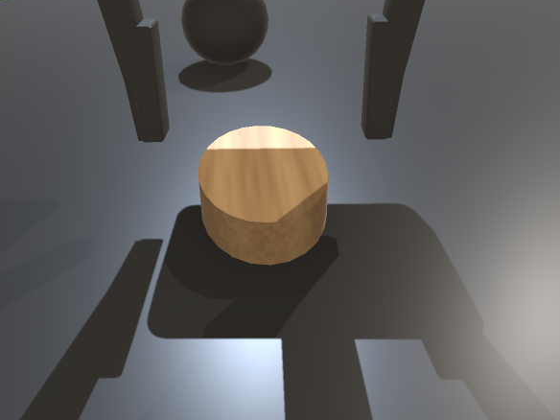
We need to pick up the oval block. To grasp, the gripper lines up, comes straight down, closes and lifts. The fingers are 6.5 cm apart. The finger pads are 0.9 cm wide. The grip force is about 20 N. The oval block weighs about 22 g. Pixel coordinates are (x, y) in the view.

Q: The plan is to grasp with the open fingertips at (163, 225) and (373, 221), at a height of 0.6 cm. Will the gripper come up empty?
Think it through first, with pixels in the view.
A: Way in: clear.
The fingers overlap it by 0.8 cm from their tips.
Width at the pads: 3.7 cm
Once gripped, the pads press on it about 20° from head-on.
Weight: about 22 g
Center of mass: (262, 184), 2.3 cm horizontally from the middle of where it's gripped
The pads can hold that.
Answer: No.
